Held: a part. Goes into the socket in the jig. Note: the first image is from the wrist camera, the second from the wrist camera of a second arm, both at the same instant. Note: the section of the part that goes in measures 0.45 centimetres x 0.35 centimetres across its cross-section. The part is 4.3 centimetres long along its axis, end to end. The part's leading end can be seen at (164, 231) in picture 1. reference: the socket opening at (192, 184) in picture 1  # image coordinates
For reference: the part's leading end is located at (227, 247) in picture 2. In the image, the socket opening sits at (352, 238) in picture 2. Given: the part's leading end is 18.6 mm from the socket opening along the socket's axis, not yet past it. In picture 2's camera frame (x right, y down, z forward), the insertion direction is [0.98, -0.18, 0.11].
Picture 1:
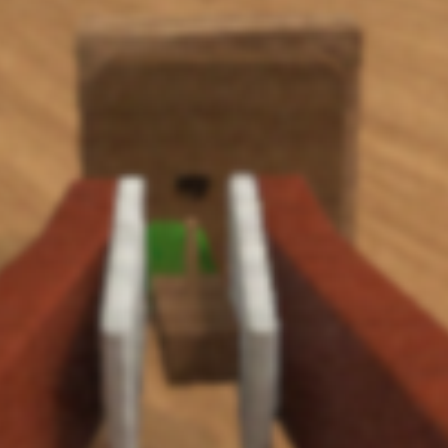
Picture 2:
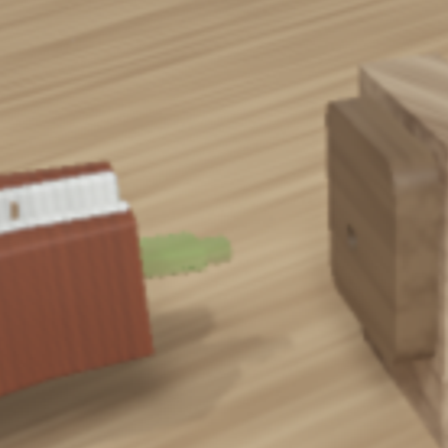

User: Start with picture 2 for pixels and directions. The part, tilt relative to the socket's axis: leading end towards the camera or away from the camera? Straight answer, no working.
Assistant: away

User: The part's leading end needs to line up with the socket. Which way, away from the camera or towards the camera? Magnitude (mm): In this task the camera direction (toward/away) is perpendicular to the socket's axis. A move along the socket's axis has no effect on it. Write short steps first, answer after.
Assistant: Picture 2: leading end at (227, 247), socket at (352, 238)
Picture 1: leading end at (164, 231), socket at (192, 184)
Let g be the gap along the axis, d the offset away from picture 2's camera, and s the offset downward in picture 2
s ≈ -1.5 mm
In picture 2 it looks 18.9 mm out along the axis: 0.97 g + 0.25 d = 18.9
In picture 1 it looks -3.7 mm across the axis (right is positive): -0.93 d + 0.37 s = -3.7
Solving: g = 18.6 mm, d = 3.4 mm
Answer: towards, 3.4 mm

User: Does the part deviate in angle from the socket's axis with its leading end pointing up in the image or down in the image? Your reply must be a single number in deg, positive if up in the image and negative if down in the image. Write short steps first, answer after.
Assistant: Leading end at (227, 247)
10 mm back along its center line: (164, 255)
If it were straight, that would be at (163, 257)
The difference has a component of 1.8 px up in the image
At about 6.79 px/mm, that's 1.8 / 6.79 = 0.3 mm
Its tail end leans asin(0.3 / 10) = 2° that way, so its leading end points down in the image
Answer: -2
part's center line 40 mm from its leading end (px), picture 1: (201, 346)
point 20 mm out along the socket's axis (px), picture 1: (193, 235)
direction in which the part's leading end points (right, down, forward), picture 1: [-0.10, -0.28, 0.95]
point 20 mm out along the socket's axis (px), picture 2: (223, 258)
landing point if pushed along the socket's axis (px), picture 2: (345, 228)
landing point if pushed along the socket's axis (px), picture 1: (166, 184)

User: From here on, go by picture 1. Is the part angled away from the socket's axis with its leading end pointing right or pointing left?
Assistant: left

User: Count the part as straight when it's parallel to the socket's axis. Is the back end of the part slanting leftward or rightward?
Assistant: It slants rightward.
